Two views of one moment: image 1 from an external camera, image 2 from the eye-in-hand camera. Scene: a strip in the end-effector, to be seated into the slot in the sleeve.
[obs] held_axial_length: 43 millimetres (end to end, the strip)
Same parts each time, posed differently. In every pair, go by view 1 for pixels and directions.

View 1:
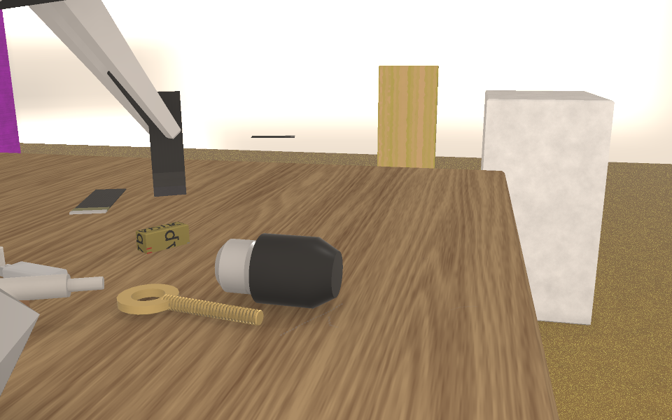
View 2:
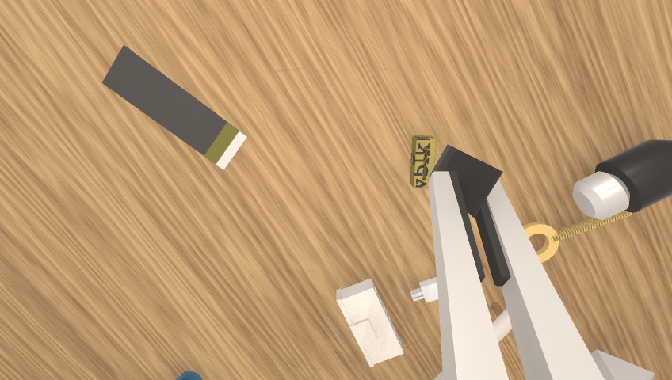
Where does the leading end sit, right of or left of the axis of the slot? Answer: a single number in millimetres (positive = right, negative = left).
+4.2
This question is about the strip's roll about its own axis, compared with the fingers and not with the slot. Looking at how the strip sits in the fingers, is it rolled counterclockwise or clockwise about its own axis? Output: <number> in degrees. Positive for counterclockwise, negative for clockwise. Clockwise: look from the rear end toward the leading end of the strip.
-26
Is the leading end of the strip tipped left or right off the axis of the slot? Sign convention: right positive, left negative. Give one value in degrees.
0
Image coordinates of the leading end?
(170, 195)
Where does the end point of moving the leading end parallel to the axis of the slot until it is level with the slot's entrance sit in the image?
(172, 226)

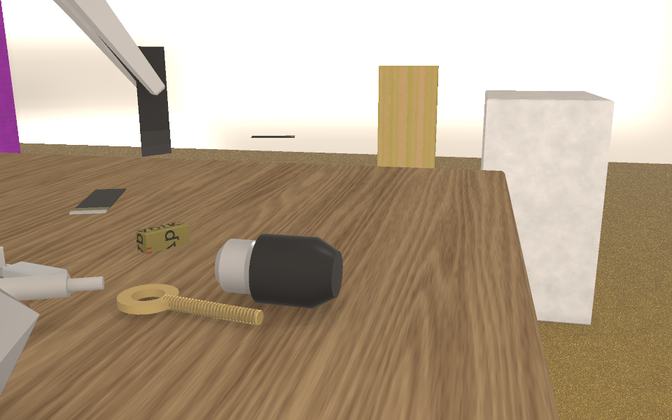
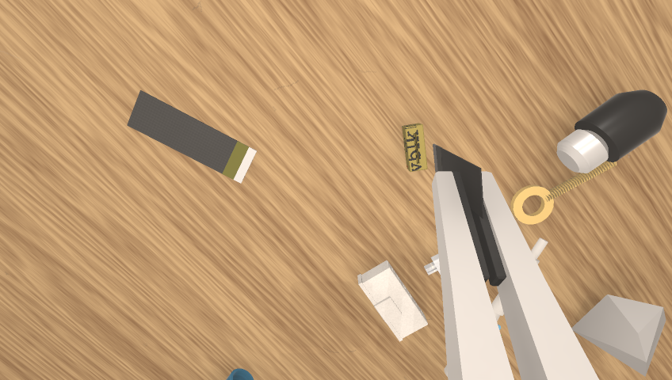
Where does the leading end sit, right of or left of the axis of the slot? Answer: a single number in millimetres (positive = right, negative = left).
0.0
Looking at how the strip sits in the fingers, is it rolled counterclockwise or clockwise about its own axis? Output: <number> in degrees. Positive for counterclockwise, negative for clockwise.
+9
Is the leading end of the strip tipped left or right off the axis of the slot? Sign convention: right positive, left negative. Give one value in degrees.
0
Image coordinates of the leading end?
(157, 154)
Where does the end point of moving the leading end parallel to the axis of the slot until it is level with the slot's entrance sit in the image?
(162, 227)

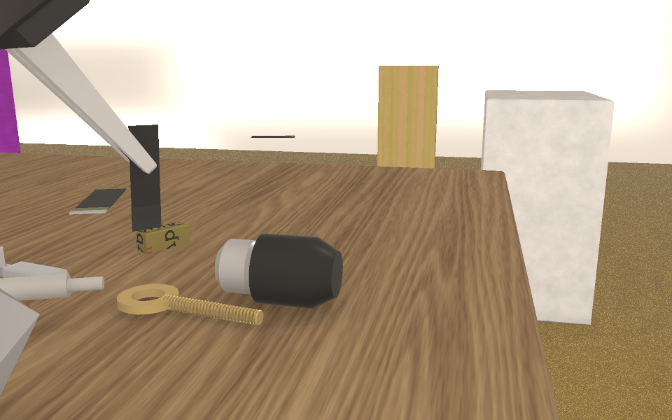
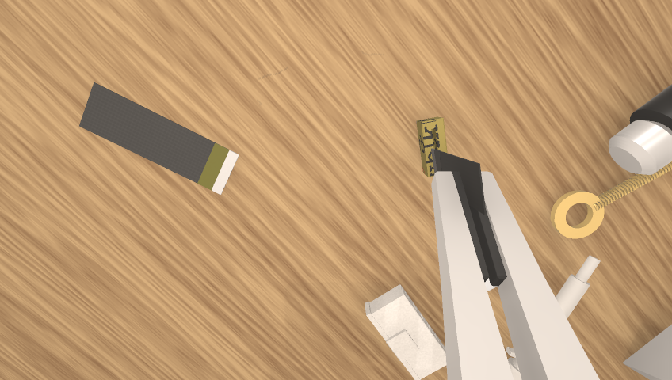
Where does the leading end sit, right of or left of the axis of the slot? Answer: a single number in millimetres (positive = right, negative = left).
-6.3
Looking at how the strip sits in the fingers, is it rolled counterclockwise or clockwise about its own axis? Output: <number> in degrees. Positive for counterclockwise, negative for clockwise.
+11
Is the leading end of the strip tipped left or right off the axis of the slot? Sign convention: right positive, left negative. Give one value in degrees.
-2
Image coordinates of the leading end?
(147, 228)
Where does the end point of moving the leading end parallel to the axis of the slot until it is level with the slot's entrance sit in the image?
(147, 229)

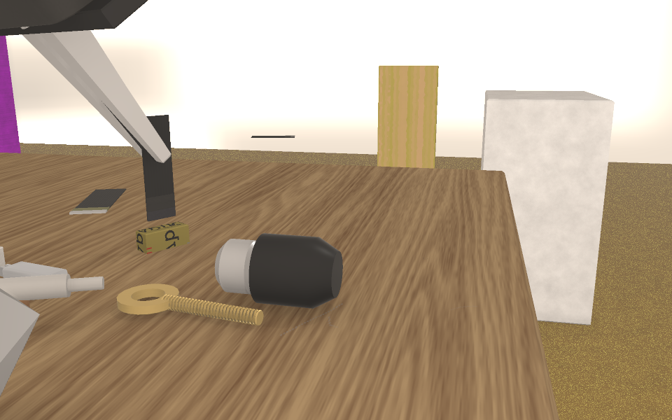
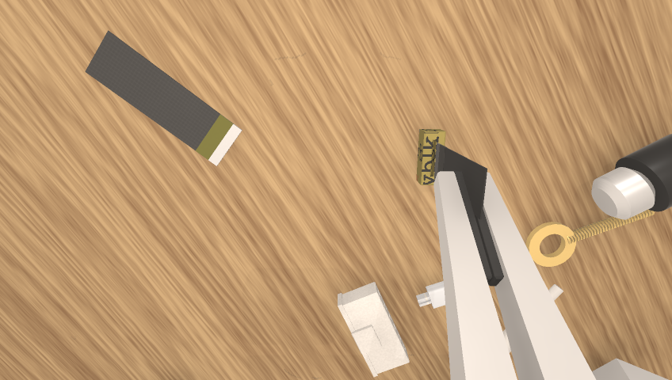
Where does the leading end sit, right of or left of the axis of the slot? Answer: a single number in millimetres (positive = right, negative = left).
0.0
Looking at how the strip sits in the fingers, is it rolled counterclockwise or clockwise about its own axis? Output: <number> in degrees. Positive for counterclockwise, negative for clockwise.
0
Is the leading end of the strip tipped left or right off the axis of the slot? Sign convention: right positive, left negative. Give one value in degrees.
0
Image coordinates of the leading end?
(161, 218)
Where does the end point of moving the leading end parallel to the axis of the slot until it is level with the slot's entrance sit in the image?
(162, 227)

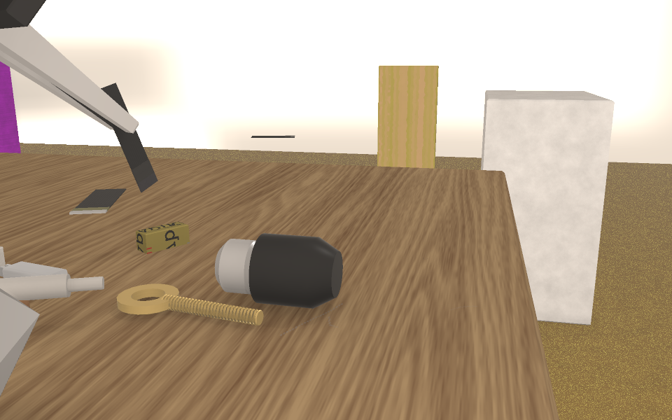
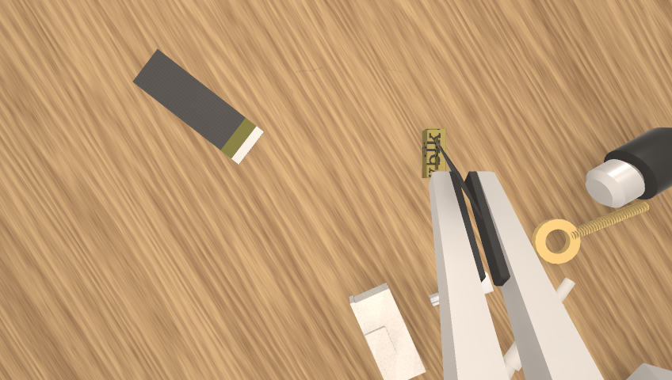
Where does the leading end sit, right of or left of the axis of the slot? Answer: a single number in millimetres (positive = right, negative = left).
-3.9
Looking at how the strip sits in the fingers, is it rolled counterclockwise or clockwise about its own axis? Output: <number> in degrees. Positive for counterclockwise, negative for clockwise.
+30
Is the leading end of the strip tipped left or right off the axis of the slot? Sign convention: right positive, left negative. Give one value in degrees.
+18
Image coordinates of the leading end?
(149, 186)
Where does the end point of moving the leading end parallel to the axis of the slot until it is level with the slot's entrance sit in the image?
(152, 228)

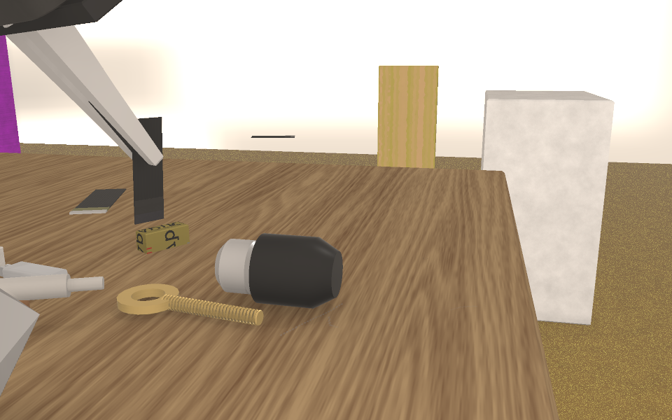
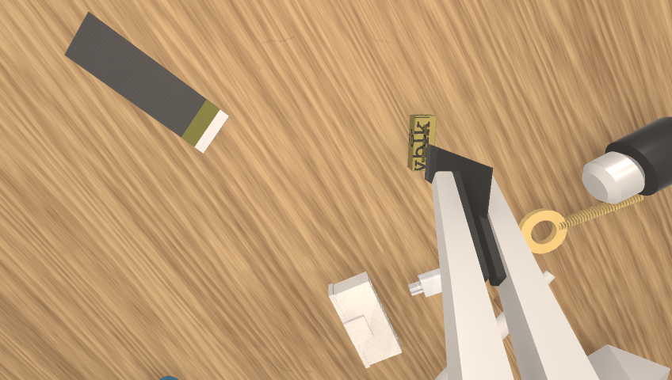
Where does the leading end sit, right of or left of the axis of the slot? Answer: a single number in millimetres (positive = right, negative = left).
-5.1
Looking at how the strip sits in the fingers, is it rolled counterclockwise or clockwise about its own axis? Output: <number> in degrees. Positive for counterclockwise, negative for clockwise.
0
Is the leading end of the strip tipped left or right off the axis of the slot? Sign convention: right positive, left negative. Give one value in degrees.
-3
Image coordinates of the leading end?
(149, 221)
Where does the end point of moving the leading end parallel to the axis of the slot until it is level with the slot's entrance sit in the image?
(150, 230)
